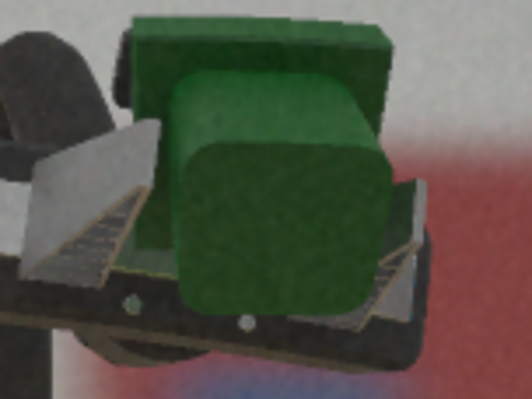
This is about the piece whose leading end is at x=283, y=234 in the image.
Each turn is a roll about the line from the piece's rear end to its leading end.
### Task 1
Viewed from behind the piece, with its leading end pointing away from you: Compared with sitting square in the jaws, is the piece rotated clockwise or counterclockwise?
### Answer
Clockwise

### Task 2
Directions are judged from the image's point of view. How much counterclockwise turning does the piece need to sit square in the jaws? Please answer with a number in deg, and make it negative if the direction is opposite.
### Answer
-12

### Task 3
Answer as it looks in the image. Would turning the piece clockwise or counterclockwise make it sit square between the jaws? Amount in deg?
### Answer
12° clockwise
